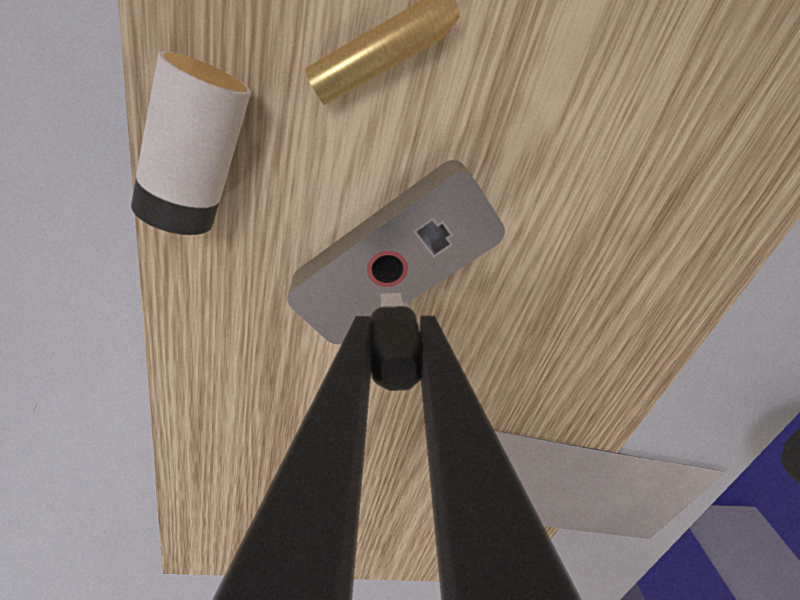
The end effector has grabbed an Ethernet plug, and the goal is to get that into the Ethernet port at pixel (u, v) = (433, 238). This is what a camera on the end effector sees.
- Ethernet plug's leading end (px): (390, 309)
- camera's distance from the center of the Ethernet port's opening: 16.5 cm
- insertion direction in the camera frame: [-0.09, -0.54, 0.84]
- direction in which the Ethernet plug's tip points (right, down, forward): [-0.07, -0.38, 0.92]
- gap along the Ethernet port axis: 28.0 mm
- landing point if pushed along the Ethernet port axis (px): (385, 268)
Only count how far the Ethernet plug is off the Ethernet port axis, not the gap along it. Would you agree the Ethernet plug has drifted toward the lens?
No
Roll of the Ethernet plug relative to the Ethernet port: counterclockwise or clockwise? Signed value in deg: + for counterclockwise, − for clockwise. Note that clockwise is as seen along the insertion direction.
-36
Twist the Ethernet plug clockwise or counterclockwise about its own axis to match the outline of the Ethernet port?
counterclockwise
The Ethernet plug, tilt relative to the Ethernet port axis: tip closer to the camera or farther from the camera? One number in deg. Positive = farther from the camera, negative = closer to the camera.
10
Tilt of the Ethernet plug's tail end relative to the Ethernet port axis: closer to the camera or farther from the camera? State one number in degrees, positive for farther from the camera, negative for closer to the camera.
-10
